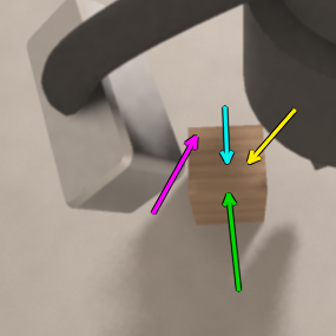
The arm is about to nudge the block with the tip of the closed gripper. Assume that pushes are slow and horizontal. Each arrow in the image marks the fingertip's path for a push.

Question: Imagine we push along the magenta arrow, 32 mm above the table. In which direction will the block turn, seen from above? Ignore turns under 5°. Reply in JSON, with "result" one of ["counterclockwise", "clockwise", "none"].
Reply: {"result": "clockwise"}
